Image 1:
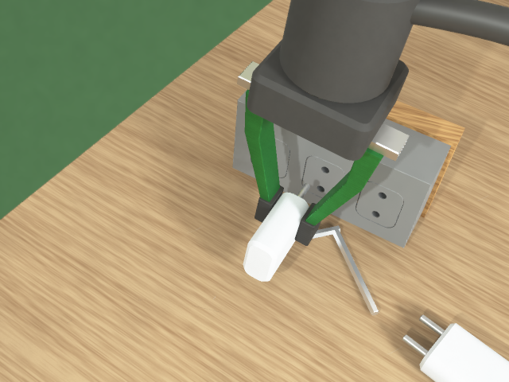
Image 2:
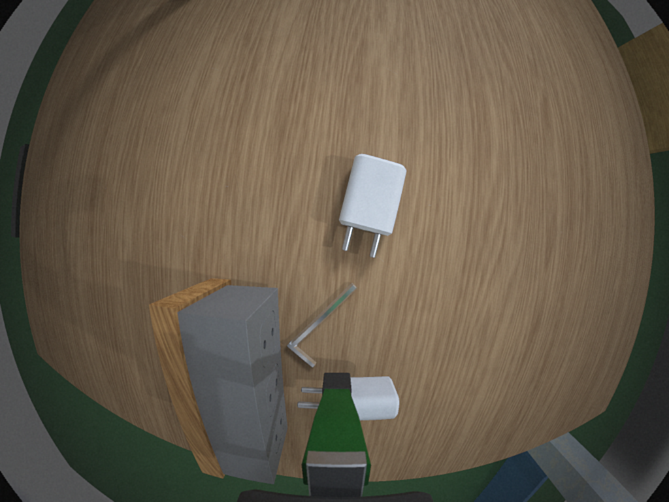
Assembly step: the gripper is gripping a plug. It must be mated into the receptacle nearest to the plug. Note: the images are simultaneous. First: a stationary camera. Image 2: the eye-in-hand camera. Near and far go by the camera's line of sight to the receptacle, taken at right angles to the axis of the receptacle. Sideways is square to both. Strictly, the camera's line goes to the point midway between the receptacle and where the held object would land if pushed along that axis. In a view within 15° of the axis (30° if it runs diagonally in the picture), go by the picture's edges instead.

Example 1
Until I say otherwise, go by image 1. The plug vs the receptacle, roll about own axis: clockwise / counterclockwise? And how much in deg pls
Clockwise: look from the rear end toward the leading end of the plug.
Clockwise, 4°
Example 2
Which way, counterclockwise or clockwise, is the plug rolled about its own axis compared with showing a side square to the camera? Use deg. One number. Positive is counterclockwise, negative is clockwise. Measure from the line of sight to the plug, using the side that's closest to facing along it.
10
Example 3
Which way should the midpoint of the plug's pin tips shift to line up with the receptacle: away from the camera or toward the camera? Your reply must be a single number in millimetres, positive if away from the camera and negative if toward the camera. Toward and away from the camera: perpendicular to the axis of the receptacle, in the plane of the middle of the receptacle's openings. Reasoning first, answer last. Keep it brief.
Image 1: leading end at [304, 194], receptacle at [322, 179]
Image 2: leading end at [299, 396], receptacle at [273, 389]
Let g be the gap along the axis, d the offset away from image 1's camera, and s the offset to the right in image 1
s ≈ -4.6 mm
In image 1 it looks 14.6 mm out along the axis: 0.76 g + 0.66 d = 14.6
In image 2 it looks 18.0 mm out along the axis: 0.97 g + 0.21 d - 0.09 s = 18.0
Solving: g = 17.8 mm, d = 1.7 mm
So: -1.7
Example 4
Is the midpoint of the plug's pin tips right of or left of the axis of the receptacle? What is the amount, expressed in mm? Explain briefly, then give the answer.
Leading end at [304, 194], receptacle at [322, 179]
Gap along the axis ≈ 17.6 mm
Pushed straight in, it lands at [316, 177]
Its miss has a component of 6.9 px left
Scale that way ≈ 1.51 px/mm
Offset = 6.9 / 1.51 = 4.6 mm
So: Left, 4.6 mm
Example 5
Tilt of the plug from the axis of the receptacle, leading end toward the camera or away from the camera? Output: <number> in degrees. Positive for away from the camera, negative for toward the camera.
0
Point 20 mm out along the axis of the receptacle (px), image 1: [309, 199]
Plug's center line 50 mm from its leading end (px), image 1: [268, 247]
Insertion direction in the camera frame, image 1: [0.49, -0.64, 0.60]
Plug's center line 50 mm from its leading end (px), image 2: [373, 397]
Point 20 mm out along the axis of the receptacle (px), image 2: [302, 392]
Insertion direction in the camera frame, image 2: [-1.00, -0.02, 0.01]
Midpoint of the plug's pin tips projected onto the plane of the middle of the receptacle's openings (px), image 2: [274, 394]
